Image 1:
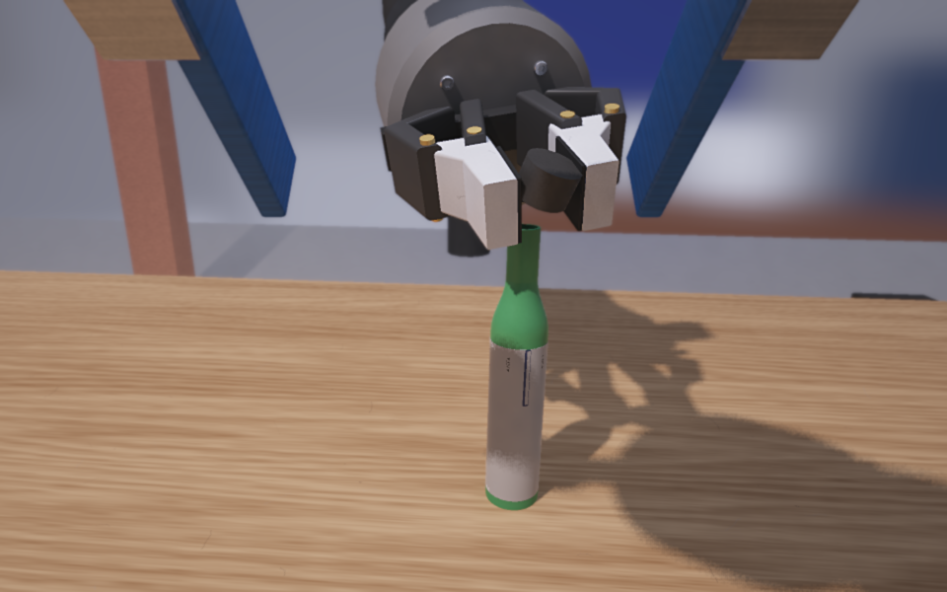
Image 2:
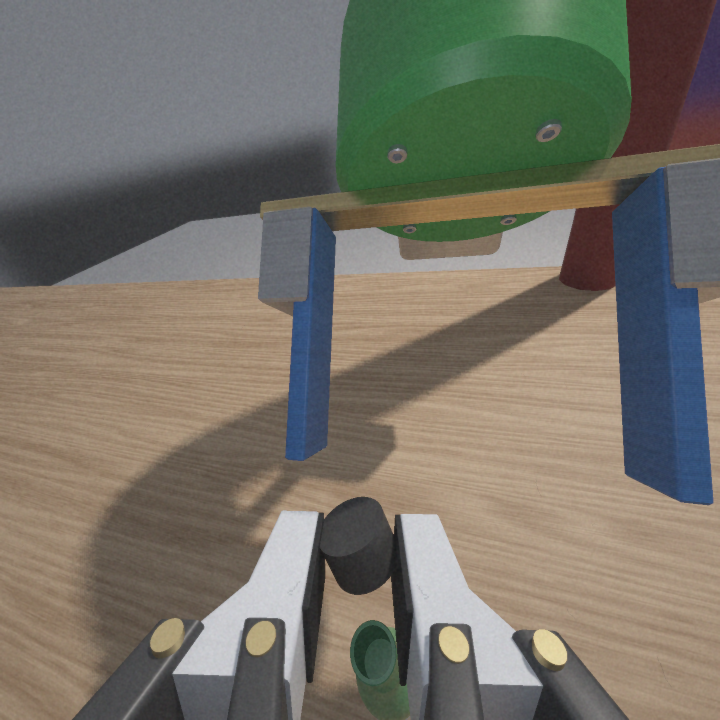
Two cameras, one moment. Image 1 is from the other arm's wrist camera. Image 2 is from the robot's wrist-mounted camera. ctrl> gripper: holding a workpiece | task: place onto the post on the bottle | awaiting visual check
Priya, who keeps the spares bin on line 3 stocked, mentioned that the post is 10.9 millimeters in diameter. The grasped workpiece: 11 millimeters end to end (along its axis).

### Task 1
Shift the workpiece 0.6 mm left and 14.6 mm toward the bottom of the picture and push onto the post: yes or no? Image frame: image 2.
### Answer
No. Swing the workpiece's rear end 13° right and 23° toward the bottom of the picture, pivoting on its leading end. Then make that move, and push it straight on.
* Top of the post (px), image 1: (524, 226)
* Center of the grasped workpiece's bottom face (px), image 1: (539, 197)
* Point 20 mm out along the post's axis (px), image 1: (527, 163)
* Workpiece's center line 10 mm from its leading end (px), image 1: (553, 167)
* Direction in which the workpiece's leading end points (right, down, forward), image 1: [-0.31, 0.74, 0.60]
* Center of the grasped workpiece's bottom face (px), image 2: (367, 559)
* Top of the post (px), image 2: (372, 650)
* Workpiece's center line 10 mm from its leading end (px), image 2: (352, 527)
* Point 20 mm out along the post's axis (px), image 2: (358, 633)
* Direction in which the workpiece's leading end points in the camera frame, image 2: [0.36, 0.91, 0.21]
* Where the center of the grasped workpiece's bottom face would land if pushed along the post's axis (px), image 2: (373, 574)
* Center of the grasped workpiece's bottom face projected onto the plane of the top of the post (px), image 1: (537, 235)
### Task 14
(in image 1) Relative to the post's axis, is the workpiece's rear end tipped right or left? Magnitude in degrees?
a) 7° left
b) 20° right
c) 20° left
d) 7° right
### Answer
b
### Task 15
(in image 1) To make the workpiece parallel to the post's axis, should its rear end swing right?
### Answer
No
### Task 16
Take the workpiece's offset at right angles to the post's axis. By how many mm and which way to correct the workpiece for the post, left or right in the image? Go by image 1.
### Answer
4.2 mm left
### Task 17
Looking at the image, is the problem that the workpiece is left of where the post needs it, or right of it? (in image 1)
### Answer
It's right of it.
